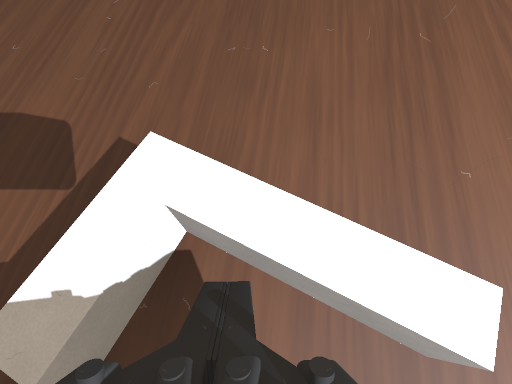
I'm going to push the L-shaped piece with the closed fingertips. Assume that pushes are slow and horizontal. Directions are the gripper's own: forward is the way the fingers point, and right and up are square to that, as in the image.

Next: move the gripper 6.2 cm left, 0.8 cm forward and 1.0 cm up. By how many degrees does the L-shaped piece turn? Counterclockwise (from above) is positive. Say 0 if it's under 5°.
-9

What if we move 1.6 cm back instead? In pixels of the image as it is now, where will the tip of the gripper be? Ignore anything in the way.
[221, 345]

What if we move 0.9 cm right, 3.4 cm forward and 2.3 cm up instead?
[254, 207]

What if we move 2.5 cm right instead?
[306, 305]

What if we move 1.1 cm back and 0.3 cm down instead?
[224, 341]
